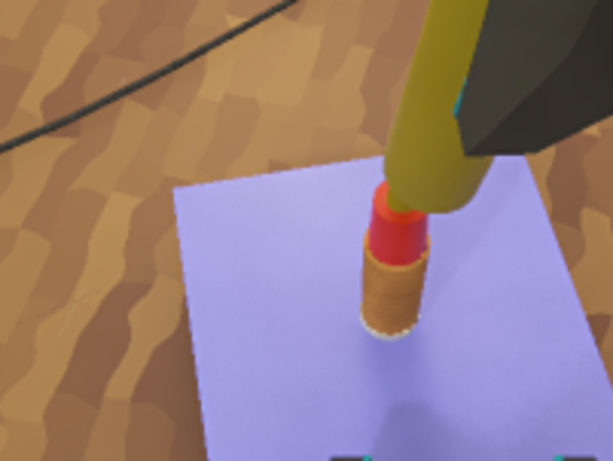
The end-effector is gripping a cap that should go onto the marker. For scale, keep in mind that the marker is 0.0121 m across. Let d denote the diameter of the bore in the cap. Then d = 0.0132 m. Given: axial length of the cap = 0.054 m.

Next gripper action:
Swing the cap's back end 8° to the left and 4° further from the camera, pivoting on its bottom. Shift the cap 5 mm to the left and 4 mm further from the camera. Then guide it straight on.
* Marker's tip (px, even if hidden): (404, 168)
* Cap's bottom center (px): (431, 170)
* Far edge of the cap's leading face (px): (437, 129)
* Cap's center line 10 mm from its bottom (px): (445, 137)
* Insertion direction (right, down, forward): [-0.05, 0.47, 0.88]
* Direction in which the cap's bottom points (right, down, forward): [-0.17, 0.39, 0.91]

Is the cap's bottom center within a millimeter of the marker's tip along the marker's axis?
No
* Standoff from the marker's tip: 6 mm
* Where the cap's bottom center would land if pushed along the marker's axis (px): (428, 190)
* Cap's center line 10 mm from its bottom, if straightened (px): (437, 132)
